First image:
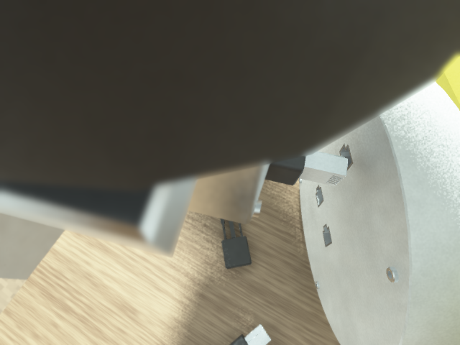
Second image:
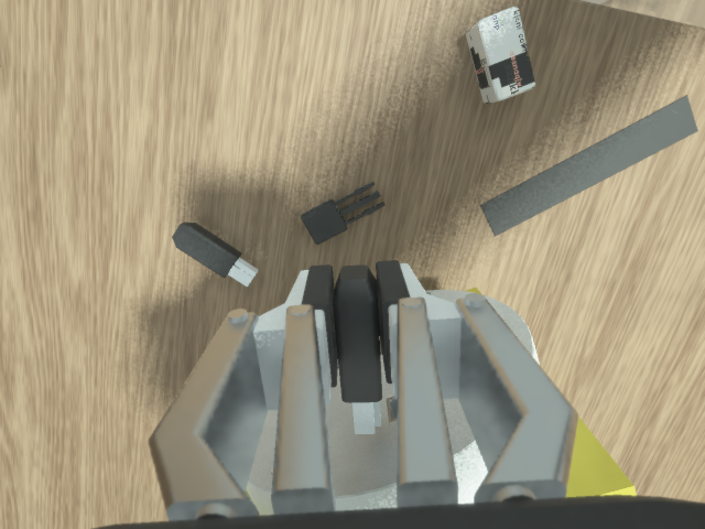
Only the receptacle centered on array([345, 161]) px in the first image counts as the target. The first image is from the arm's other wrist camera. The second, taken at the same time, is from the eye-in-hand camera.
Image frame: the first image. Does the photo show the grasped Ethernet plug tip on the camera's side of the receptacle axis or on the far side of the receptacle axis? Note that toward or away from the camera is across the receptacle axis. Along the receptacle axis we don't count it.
Camera's side

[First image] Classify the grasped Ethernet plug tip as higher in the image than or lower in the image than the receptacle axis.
Lower

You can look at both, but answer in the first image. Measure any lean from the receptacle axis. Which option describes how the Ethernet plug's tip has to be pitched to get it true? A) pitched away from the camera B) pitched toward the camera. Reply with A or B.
A

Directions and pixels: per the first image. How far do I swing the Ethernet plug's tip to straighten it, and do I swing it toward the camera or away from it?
3°, away from the camera

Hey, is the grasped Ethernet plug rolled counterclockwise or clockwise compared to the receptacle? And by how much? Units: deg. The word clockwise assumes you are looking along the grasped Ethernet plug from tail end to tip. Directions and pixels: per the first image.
3° clockwise

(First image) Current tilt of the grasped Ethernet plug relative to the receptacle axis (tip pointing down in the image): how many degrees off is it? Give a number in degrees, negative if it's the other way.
+16

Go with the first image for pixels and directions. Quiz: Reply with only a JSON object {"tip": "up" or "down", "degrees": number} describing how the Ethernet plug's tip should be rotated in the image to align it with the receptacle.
{"tip": "up", "degrees": 16}

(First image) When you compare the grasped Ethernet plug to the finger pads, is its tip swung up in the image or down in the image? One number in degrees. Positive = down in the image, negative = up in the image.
0
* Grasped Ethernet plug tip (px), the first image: x=341, y=173
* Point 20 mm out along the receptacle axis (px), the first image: x=298, y=164
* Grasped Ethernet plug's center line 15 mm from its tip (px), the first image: x=300, y=164
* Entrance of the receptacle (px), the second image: x=398, y=406
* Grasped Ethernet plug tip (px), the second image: x=365, y=421
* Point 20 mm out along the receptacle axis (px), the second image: x=381, y=362
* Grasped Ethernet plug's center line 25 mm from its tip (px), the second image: x=360, y=360
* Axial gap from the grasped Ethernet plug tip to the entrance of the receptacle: 7.9 mm
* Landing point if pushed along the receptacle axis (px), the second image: x=372, y=439
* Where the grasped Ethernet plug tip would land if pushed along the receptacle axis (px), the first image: x=363, y=171

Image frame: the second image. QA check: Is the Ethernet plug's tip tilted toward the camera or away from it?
The tip is tilted 7° away from the camera.

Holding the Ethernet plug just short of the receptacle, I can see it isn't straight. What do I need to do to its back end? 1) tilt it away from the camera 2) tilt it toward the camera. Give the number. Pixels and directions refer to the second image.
1
